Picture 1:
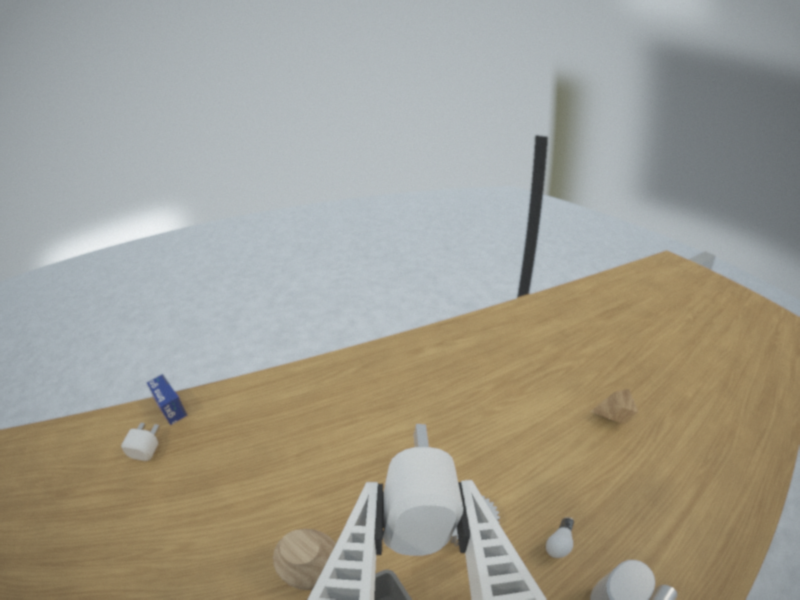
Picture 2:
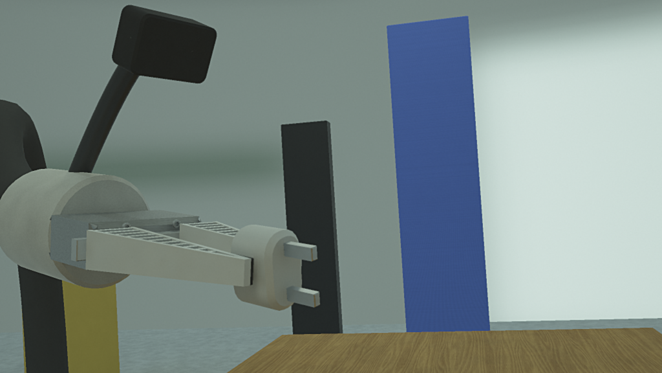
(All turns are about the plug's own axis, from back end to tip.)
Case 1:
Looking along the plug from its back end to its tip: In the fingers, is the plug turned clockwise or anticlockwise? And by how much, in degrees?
clockwise, 9 degrees
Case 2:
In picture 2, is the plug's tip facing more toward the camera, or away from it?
toward
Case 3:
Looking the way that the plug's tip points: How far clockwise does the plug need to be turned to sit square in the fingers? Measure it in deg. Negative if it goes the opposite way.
-9
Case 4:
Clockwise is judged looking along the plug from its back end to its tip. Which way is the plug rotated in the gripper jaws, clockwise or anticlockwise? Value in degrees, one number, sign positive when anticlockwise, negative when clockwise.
-9
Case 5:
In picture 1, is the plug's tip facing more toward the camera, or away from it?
away
